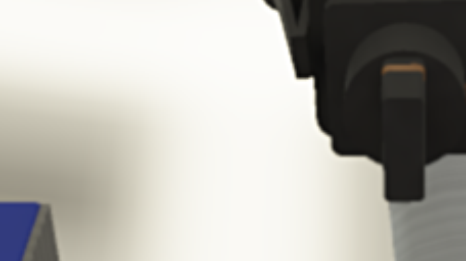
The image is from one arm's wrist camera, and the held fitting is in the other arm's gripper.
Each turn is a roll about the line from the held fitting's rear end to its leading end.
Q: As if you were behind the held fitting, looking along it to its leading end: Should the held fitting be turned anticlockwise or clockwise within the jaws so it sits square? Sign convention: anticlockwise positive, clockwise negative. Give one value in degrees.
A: -4.1
